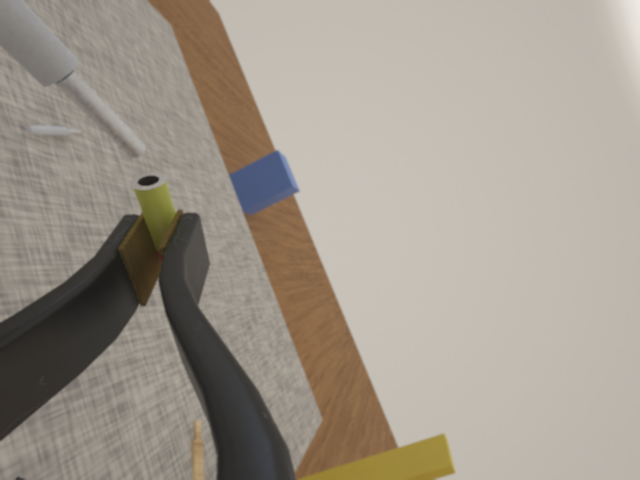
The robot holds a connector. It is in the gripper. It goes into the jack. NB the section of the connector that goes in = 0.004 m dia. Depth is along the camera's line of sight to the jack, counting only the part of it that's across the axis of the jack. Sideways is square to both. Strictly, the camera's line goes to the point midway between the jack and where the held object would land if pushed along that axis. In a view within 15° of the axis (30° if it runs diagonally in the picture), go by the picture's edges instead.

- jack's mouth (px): x=148, y=180
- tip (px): x=140, y=153
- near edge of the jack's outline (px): x=150, y=185
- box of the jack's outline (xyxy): [137, 175, 159, 186]
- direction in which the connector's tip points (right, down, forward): [0.36, 0.57, 0.74]
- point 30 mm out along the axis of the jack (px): x=95, y=25
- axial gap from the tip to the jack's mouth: 7 mm
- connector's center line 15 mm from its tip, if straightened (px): x=113, y=76
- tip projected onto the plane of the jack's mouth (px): x=150, y=183
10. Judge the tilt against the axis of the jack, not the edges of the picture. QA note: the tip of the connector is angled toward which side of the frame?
Right
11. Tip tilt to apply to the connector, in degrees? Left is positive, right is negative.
+25°
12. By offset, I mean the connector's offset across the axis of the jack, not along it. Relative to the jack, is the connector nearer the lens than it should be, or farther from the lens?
Nearer
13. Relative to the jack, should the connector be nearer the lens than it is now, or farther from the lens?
Farther
